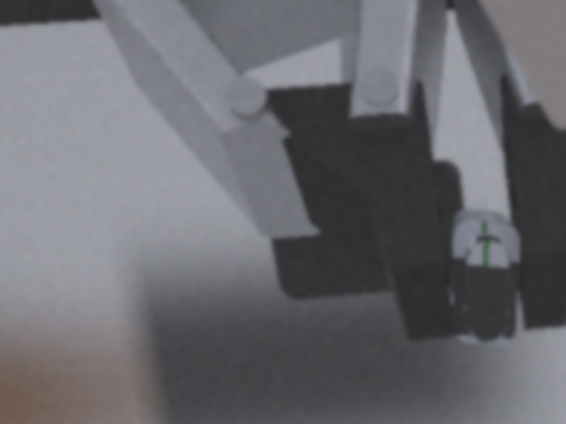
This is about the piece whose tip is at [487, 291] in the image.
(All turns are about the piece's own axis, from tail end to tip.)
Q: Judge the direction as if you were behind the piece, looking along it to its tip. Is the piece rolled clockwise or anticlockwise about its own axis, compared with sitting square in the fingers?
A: Anticlockwise
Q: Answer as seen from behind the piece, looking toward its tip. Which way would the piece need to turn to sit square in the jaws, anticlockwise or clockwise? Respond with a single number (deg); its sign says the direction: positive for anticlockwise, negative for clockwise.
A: -9
